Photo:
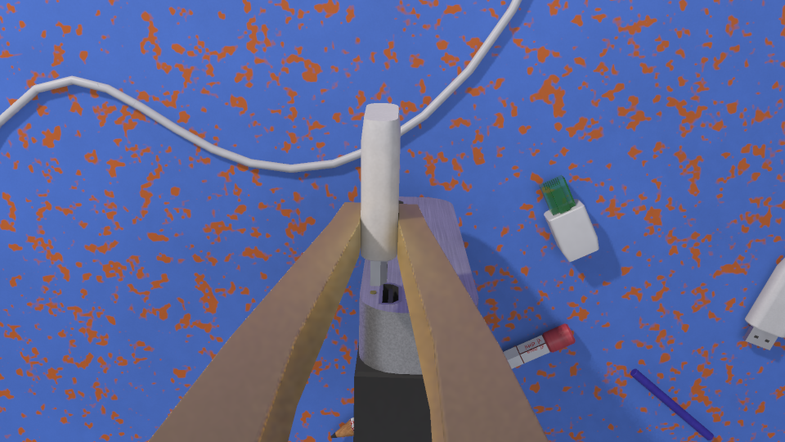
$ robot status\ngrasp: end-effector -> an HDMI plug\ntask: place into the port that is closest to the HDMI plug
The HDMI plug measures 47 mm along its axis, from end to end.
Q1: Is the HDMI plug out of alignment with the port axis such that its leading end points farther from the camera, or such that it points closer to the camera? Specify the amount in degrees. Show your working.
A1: If it were straight, the HDMI plug would be seen about 69° from end-on
It's seen about 62° from end-on
Its rear end leans 69 - 62 = 7° closer to the camera, so its leading end points farther from the camera
=> 7° farther

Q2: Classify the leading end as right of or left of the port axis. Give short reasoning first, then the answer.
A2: Leading end at (379, 274), port at (390, 293)
Gap along the axis ≈ 9.7 mm
Pushed straight in, it lands at (378, 305)
Its miss has a component of 11.8 px left
Scale that way ≈ 3.42 px/mm
Offset = 11.8 / 3.42 = 3.5 mm
=> Left

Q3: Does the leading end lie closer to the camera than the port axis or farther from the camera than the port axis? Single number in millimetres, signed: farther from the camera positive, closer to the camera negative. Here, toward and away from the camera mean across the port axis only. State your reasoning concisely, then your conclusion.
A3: Leading end at (379, 274), port at (390, 293)
Gap along the axis ≈ 9.7 mm
Pushed straight in, it lands at (378, 305)
Its miss has a component of 12.8 px closer to the camera
Scale that way ≈ 1.38 px/mm
Offset = 12.8 / 1.38 = 9.3 mm
=> -9.3

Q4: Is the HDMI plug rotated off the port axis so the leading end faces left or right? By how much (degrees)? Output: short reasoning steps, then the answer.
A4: Leading end at (379, 274)
30 mm back along its center line: (380, 173)
If it were straight, that would be at (381, 169)
The difference has a component of 0.8 px left
At about 3.77 px/mm, that's 0.8 / 3.77 = 0.2 mm
Its rear end leans asin(0.2 / 30) = 0° that way
=> 0°

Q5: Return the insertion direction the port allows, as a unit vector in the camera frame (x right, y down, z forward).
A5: [-0.03, 0.95, 0.30]

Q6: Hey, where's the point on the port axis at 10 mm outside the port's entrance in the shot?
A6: (391, 262)

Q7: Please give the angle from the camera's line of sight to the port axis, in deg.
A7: 67

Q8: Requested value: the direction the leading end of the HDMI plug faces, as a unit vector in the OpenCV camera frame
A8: [-0.02, 0.91, 0.41]

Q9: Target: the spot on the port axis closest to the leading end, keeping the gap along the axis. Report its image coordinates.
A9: (391, 263)
